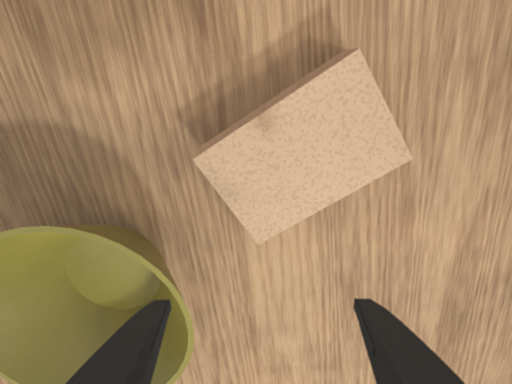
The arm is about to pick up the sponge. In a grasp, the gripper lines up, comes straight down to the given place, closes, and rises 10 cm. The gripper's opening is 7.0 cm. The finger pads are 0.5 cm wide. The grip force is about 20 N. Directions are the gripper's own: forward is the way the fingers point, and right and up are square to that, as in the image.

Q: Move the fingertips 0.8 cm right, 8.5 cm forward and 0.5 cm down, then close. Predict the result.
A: It slips out as the fingers close.

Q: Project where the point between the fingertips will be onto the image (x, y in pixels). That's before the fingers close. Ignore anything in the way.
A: [273, 213]

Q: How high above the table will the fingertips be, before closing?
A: 1.1 cm
